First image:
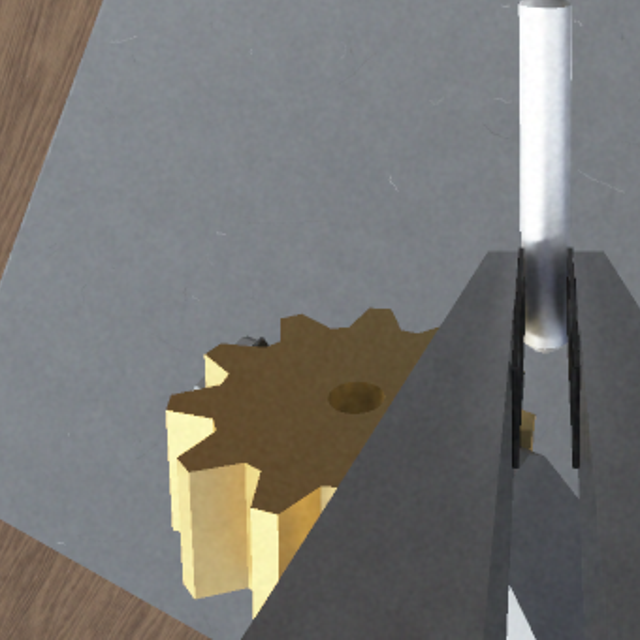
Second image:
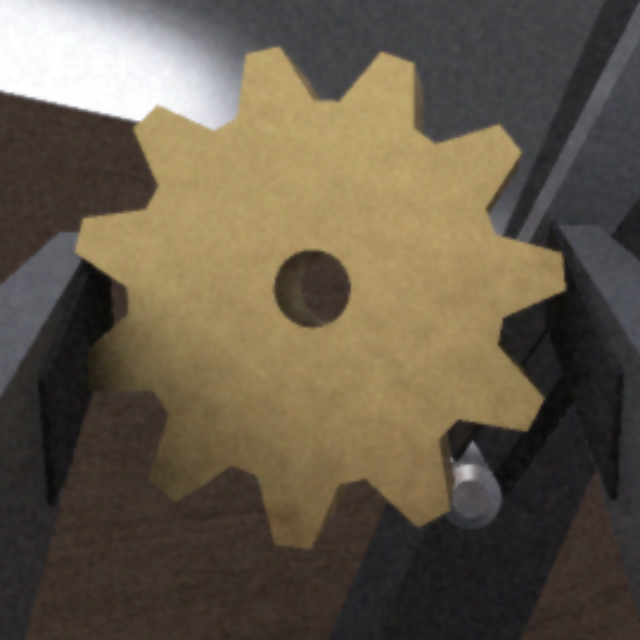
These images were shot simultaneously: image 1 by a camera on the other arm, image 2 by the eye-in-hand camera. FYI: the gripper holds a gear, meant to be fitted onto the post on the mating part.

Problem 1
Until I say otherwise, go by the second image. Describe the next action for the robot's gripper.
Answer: Swing the gear's rear end 5 degrees right, pivoting on its leading end. Shift the gear 16 mm right and 24 mm down in the image. Then slide it straight on.
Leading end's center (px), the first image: [356, 397]
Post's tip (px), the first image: [545, 345]
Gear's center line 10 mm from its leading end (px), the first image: [355, 455]
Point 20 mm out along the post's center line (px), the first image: [546, 458]
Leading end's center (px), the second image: [334, 288]
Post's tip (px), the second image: [471, 499]
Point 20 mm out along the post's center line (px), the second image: [484, 532]
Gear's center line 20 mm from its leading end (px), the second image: [312, 288]
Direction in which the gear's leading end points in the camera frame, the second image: [0.13, 0.16, 0.98]
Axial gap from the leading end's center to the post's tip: 3 mm
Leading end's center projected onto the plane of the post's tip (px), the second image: [335, 287]
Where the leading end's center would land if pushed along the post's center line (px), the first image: [355, 381]
